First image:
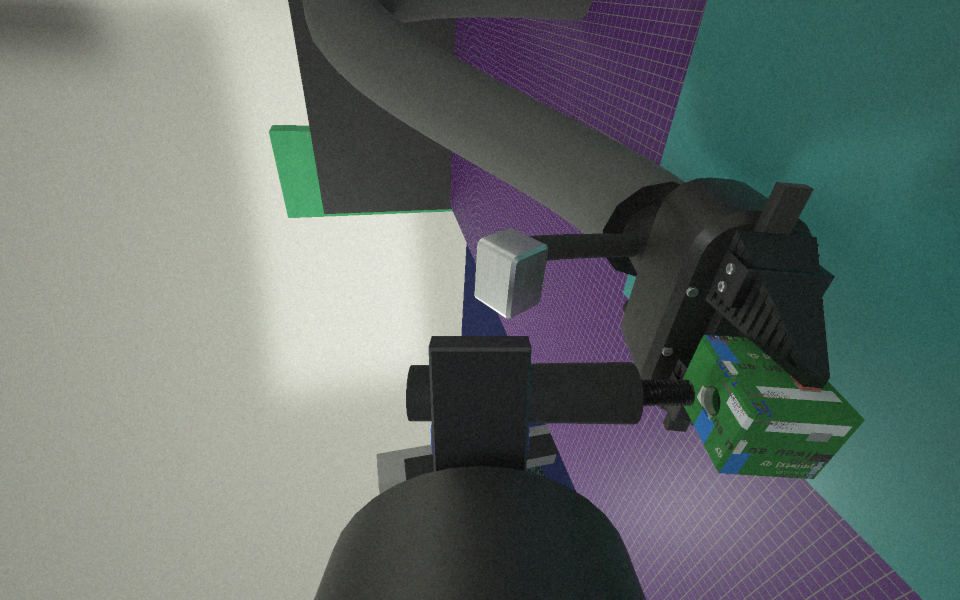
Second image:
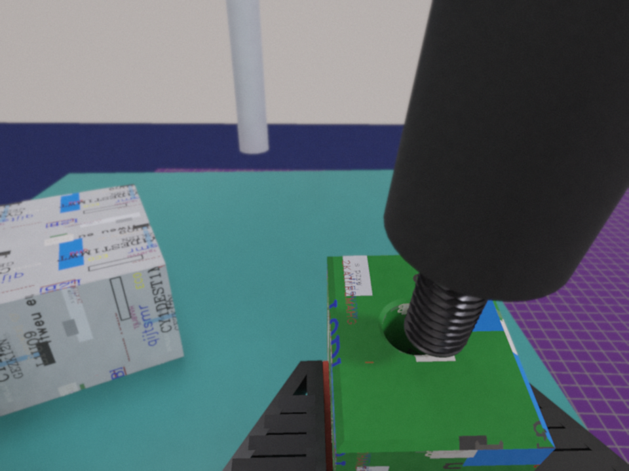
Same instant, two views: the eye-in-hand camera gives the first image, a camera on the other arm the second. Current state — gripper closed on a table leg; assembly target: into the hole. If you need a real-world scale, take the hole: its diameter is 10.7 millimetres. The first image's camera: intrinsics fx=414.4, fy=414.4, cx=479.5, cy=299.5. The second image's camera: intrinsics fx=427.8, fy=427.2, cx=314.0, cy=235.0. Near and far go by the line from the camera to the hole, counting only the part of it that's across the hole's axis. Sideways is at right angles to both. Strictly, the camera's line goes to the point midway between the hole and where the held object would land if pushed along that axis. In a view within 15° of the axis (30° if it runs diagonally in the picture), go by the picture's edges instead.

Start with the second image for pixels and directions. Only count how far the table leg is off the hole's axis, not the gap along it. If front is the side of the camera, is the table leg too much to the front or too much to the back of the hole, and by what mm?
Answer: Too much to the front, 3.8 mm.
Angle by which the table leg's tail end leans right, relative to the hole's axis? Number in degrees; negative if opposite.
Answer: +3
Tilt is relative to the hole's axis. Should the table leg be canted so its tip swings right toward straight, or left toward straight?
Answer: Right
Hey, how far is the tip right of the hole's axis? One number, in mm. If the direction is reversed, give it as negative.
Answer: +3.3
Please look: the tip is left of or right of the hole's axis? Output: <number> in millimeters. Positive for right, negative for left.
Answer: +3.3
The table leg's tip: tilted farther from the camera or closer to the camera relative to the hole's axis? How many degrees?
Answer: 3° closer
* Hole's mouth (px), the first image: (710, 400)
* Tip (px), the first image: (688, 392)
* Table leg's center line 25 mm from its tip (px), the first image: (621, 392)
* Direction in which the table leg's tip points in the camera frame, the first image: [1.00, 0.00, 0.00]
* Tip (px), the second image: (434, 331)
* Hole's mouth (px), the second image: (413, 325)
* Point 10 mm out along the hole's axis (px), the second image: (422, 288)
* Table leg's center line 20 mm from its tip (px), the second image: (472, 236)
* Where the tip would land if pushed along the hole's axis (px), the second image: (428, 350)
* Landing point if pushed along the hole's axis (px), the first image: (702, 393)
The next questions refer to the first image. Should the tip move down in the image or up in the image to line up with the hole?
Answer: Down
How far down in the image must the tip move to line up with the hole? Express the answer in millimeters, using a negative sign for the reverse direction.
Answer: +2.3
